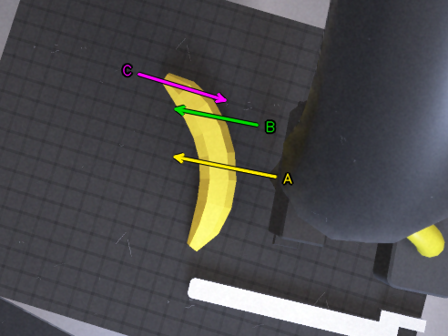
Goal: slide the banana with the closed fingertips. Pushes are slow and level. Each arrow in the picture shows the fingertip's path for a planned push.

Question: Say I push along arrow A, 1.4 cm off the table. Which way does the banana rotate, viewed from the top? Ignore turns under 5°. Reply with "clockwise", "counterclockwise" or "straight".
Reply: clockwise
